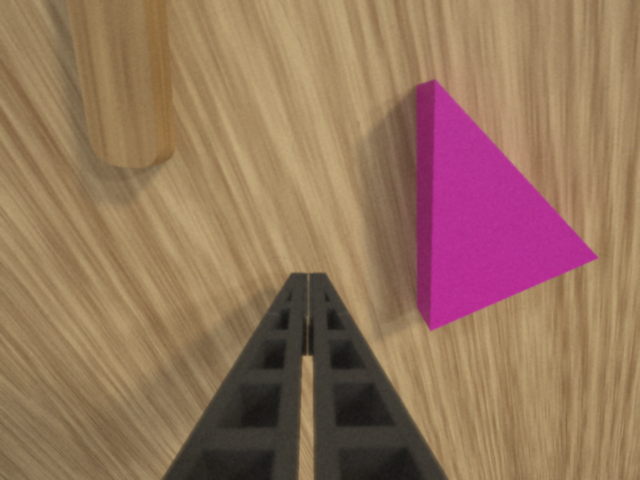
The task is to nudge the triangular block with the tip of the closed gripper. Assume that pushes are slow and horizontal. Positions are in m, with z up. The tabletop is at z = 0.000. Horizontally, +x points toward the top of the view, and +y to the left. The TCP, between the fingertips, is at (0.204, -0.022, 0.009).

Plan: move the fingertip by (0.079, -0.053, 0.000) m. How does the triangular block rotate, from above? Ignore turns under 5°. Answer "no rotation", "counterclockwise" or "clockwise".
clockwise

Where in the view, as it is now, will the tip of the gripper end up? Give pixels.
(510, 20)

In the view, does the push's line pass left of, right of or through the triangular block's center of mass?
Left of it
